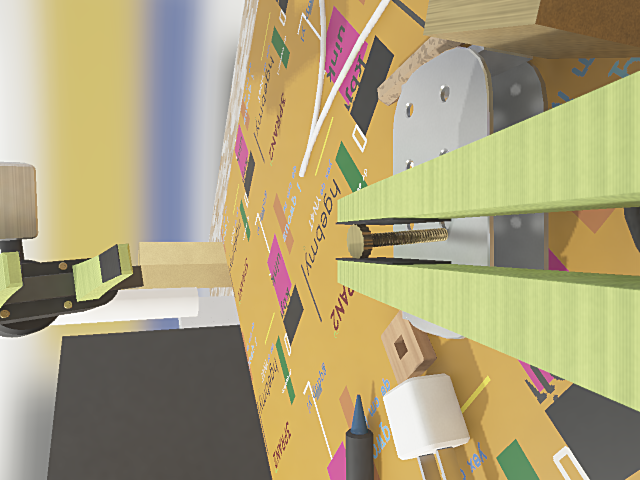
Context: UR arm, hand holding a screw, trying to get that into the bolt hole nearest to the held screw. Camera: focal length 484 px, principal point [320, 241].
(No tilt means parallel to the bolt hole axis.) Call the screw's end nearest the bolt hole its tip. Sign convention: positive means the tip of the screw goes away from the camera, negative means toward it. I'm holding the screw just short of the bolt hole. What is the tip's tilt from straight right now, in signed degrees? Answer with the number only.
2.9
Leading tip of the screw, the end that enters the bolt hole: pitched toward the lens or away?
Away
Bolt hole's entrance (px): [444, 221]
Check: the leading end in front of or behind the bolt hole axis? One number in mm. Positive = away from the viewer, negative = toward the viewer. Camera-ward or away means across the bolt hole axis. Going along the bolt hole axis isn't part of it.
0
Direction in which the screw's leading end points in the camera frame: [0.90, -0.07, 0.42]
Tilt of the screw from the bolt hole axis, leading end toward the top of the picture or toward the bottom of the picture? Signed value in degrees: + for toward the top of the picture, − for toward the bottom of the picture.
4.1
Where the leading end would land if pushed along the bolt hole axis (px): [444, 234]
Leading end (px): [444, 234]
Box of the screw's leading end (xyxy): [439, 227, 448, 240]
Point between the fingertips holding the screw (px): [360, 241]
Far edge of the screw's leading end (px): [439, 234]
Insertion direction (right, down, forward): [0.93, 0.00, 0.38]
